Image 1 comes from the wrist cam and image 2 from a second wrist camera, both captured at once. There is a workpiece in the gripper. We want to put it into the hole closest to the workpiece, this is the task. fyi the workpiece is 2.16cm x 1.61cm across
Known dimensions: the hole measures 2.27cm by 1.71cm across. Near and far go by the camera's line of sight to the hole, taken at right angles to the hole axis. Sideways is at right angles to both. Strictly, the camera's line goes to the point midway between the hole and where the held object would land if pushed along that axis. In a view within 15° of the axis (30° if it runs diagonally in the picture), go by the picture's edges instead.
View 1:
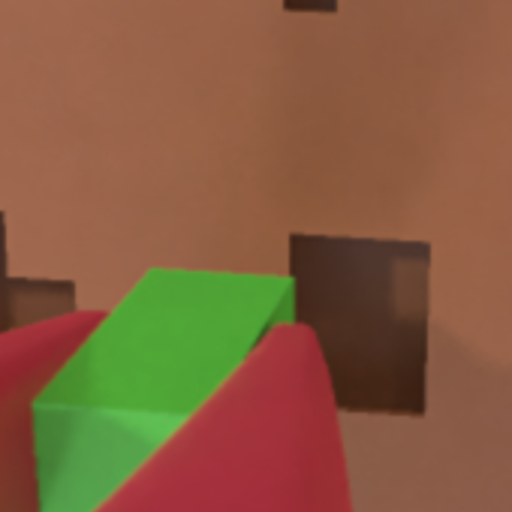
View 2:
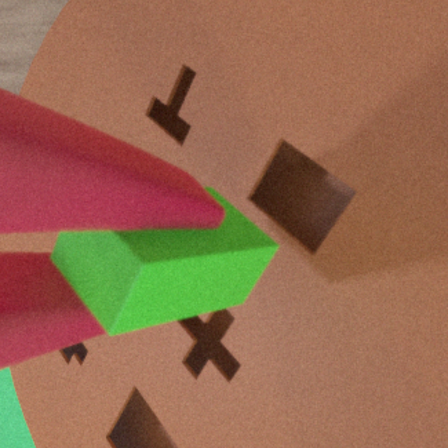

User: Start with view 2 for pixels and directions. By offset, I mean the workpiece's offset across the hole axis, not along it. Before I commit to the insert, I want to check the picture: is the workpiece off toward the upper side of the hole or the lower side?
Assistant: It's off toward the lower side in the picture.
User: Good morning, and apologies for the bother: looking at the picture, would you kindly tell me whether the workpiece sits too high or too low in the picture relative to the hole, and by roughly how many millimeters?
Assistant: Too low, by 10.2 mm
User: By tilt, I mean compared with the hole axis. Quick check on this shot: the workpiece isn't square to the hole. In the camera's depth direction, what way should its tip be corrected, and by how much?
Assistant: Toward the camera, 2°
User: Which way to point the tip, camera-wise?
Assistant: Toward the camera.
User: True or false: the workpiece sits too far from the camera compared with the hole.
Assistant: True
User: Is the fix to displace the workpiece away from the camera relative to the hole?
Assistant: No
